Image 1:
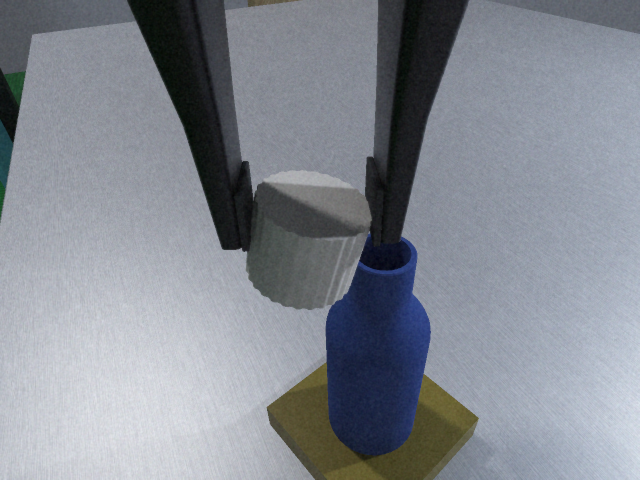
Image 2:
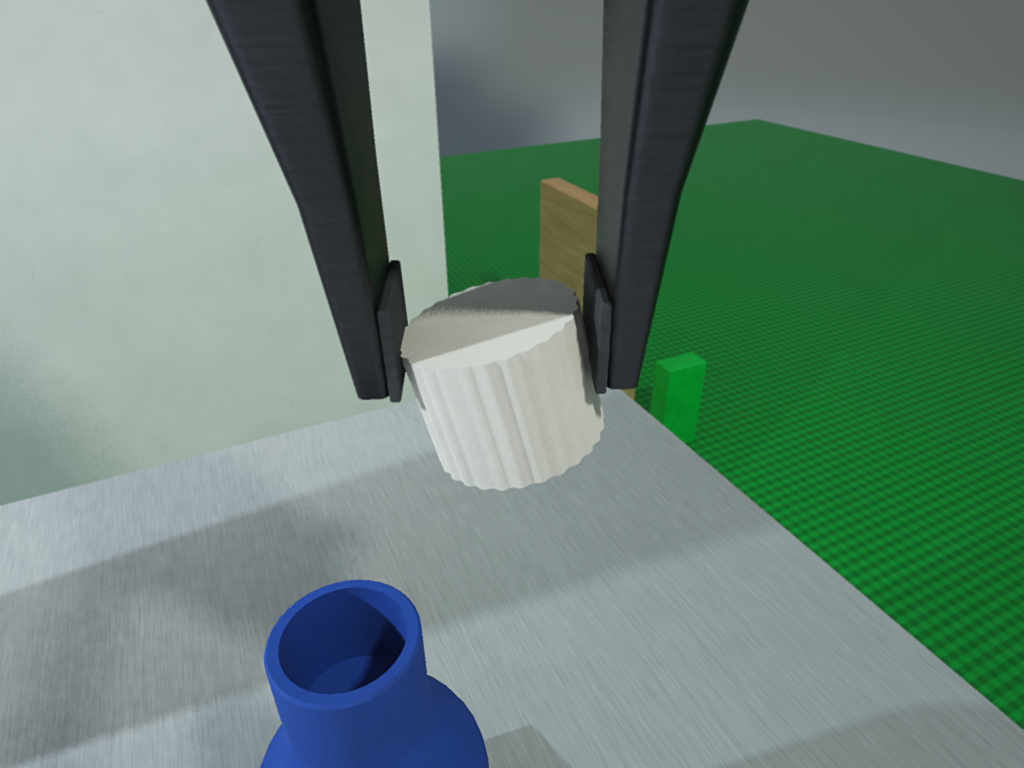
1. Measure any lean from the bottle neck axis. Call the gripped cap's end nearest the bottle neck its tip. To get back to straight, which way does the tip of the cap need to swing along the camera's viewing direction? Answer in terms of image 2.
Away from the camera
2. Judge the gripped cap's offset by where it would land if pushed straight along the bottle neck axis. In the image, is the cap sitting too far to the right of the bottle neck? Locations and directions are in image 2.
Yes
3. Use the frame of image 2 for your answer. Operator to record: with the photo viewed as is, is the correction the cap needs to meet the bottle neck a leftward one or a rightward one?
Leftward
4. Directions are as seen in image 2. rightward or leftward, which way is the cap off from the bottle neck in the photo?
rightward
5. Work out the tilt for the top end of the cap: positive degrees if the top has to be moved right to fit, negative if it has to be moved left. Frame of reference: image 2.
+13°
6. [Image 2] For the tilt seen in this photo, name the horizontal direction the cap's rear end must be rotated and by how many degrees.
Right, 13°
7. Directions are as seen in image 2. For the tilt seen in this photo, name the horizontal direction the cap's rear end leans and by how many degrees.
Left, 13°
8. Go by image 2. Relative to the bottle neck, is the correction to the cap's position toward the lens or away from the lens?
Toward the lens
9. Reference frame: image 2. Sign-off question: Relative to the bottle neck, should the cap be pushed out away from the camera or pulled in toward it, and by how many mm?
In toward the camera, 22.5 mm
